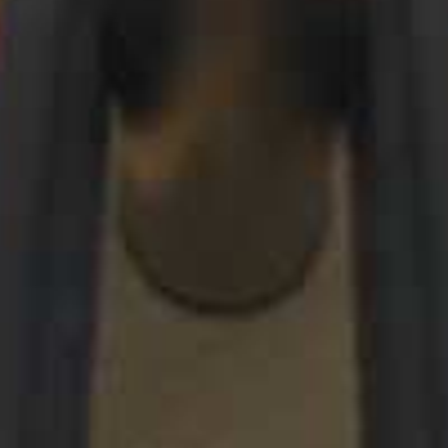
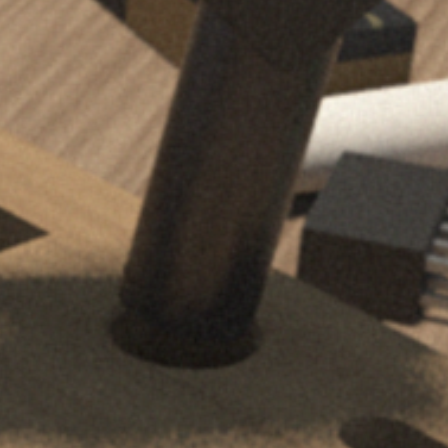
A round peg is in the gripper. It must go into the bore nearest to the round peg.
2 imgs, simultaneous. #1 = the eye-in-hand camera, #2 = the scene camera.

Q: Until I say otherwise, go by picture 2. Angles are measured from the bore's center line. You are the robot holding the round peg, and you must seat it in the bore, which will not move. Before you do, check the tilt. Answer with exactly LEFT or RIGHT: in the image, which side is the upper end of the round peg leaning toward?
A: RIGHT
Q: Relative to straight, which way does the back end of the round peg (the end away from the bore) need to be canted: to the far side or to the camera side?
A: Camera side
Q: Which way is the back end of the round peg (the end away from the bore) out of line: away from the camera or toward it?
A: Away from the camera
